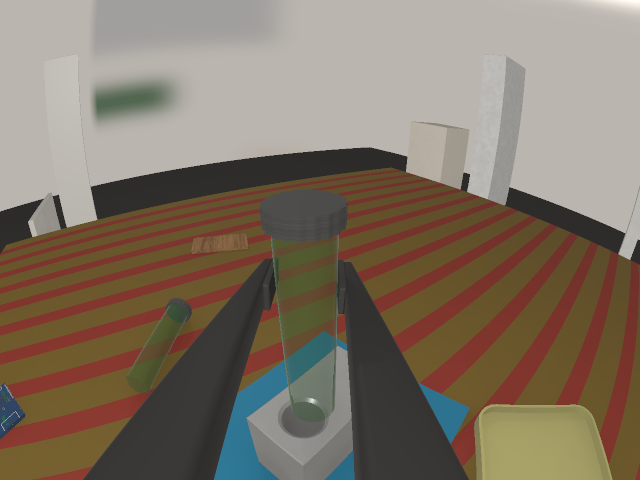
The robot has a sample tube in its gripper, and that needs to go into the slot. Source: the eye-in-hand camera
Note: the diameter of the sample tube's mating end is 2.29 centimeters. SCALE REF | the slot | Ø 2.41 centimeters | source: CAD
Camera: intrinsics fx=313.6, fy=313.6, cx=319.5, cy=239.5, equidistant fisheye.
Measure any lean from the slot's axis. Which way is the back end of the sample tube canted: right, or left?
It's canted left.

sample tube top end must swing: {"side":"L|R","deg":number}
{"side":"R","deg":3}

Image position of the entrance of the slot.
(303, 417)

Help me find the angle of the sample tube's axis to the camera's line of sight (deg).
34°

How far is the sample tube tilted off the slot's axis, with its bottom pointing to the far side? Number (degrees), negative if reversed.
0

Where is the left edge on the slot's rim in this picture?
(281, 416)

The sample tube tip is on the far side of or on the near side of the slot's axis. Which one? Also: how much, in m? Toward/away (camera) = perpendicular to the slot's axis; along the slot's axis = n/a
far side, 0.001 m

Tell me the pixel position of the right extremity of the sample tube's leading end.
(332, 404)

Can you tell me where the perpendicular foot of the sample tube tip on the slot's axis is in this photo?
(303, 406)

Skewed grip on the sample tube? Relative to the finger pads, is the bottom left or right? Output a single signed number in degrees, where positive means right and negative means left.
+3

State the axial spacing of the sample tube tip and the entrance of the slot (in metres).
0.011 m

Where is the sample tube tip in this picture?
(313, 405)

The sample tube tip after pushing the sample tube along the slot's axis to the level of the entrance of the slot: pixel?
(312, 415)

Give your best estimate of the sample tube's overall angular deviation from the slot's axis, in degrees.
3°
